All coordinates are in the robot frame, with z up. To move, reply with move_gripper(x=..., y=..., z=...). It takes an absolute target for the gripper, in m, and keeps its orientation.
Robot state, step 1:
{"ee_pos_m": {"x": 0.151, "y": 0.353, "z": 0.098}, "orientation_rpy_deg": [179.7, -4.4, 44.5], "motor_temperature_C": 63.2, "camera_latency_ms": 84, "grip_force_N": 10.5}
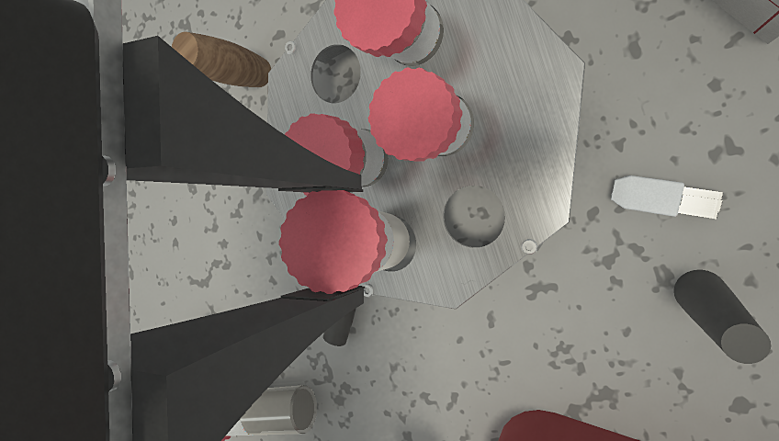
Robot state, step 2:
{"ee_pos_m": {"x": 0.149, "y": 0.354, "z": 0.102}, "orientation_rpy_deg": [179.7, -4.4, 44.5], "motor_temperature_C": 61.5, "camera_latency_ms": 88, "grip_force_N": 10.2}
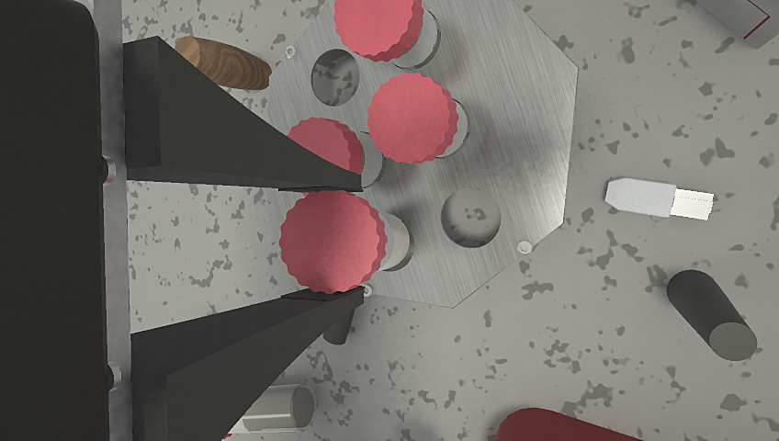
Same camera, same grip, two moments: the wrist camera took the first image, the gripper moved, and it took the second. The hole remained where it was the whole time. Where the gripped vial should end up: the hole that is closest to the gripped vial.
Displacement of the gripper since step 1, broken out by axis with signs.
{"x": -0.002, "y": 0.001, "z": 0.004}
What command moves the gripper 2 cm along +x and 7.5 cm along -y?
move_gripper(x=0.169, y=0.279, z=0.102)
